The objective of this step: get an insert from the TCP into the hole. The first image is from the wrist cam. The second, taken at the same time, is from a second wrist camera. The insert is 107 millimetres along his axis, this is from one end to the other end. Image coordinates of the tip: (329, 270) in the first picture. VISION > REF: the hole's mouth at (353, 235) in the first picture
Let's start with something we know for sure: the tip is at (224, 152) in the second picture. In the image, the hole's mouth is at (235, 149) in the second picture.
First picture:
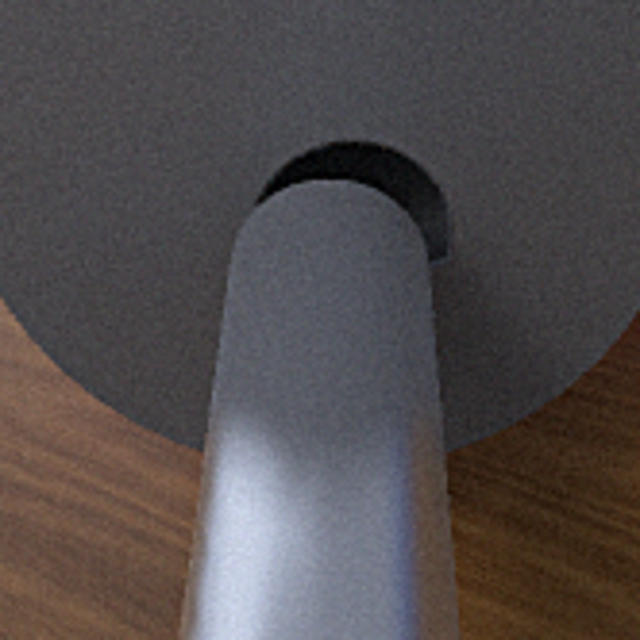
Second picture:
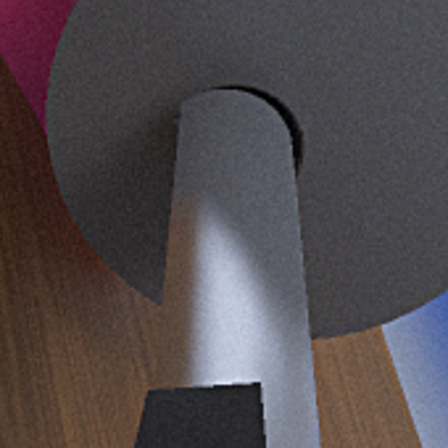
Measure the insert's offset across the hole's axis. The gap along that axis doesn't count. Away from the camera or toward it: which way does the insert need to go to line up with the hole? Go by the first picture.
toward

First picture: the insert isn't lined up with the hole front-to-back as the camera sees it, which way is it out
back, away from the camera

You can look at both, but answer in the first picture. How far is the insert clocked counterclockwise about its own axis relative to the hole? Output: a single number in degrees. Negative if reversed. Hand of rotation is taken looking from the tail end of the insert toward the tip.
-20.6

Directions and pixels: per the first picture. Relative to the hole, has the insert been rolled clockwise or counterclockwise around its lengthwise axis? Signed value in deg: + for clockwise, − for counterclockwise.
20.6

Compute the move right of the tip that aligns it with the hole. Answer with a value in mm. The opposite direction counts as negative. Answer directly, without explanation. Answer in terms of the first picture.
2.6
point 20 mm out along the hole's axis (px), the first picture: (354, 309)
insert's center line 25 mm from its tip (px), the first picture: (327, 373)
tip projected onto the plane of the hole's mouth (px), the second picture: (224, 135)
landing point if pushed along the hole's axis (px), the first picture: (330, 247)

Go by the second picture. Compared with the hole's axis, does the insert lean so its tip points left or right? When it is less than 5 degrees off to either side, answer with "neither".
neither
